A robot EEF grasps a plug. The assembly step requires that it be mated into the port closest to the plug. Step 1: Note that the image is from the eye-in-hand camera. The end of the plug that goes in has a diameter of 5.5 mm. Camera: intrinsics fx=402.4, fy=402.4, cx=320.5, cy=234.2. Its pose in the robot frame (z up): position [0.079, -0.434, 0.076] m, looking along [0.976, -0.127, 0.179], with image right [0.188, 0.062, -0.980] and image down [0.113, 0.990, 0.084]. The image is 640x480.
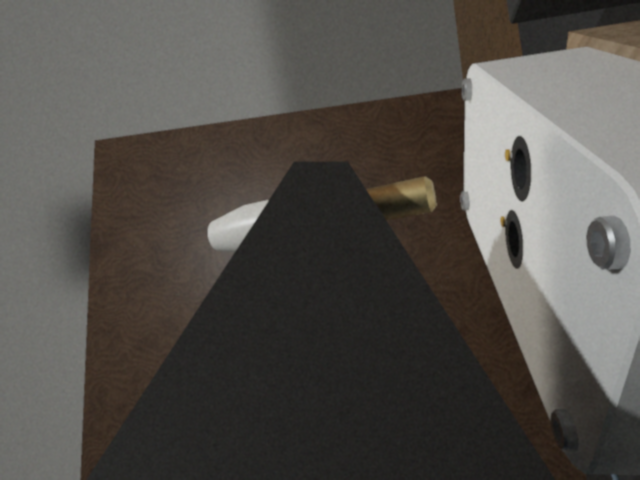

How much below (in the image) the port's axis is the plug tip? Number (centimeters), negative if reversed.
0.23
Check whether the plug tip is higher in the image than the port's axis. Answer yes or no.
No
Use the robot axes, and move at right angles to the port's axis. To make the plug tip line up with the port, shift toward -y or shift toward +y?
-y
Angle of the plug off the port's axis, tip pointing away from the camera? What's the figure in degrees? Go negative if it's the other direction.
-10
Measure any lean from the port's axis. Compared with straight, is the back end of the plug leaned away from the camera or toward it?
Away from the camera
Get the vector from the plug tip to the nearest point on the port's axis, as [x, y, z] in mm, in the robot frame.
[0.9, -2.5, 0.0]
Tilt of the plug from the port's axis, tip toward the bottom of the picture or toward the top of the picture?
Up
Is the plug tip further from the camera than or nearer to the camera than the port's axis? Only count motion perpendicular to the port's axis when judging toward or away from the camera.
Nearer
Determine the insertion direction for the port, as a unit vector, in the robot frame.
[0.00, 0.00, -1.00]
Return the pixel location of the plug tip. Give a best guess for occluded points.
[433, 193]
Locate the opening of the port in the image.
[520, 169]
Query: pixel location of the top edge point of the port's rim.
[519, 148]
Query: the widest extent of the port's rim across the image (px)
41 px
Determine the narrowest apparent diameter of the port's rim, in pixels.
13 px
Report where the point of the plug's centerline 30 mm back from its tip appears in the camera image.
[260, 227]
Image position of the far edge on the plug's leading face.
[434, 192]
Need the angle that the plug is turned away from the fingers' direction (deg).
90 degrees
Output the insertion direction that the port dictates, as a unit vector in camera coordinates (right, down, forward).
[0.98, -0.08, -0.18]
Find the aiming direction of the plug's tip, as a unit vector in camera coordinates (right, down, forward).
[0.92, -0.17, -0.35]
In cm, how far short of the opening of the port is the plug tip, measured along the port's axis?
1.27 cm
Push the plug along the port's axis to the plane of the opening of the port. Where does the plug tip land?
[524, 184]
